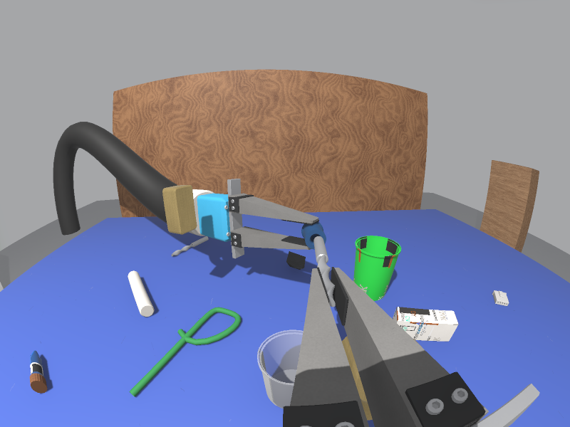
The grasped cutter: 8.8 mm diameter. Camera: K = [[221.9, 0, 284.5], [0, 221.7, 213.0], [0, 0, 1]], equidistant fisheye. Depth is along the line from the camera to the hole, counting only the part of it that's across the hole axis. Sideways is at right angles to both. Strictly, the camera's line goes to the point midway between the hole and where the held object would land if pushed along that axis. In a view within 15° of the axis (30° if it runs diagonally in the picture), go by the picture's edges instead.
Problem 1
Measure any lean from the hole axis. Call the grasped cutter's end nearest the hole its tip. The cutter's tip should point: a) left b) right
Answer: a
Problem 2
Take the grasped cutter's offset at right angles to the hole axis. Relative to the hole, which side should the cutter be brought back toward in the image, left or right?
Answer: Left
